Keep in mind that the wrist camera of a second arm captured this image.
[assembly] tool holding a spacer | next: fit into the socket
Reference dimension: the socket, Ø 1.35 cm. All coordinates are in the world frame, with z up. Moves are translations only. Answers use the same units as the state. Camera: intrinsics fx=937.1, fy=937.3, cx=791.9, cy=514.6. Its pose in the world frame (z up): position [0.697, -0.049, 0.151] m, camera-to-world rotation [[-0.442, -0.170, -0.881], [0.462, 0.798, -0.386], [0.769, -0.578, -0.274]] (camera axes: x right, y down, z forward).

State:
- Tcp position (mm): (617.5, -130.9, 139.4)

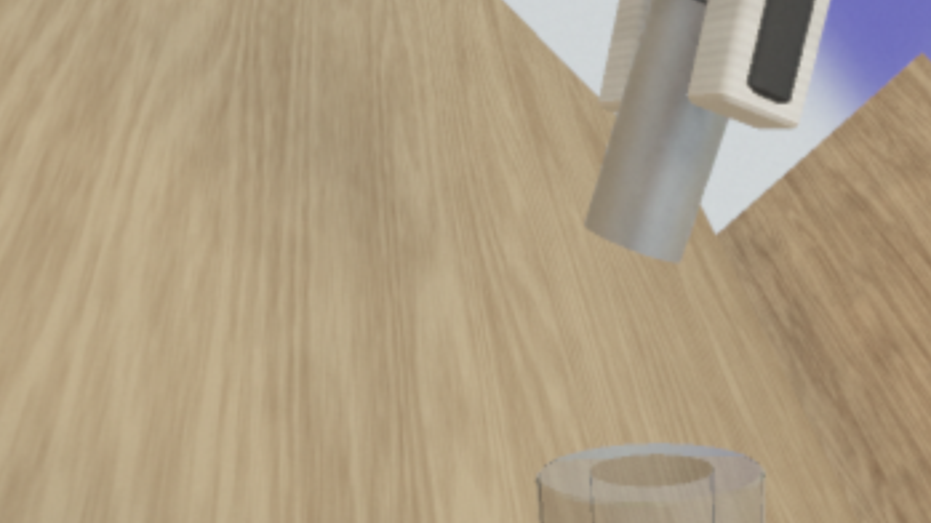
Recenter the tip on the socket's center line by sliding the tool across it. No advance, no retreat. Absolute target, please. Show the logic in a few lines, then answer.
Now at (617.5, -130.9, 139.4)
Move by (11.5, 12.3, 4.4)
x: 617.5 + 11.5 = 629.0
y: -130.9 + 12.3 = -118.6
z: 139.4 + 4.4 = 143.8
Final answer: (629.0, -118.6, 143.8)
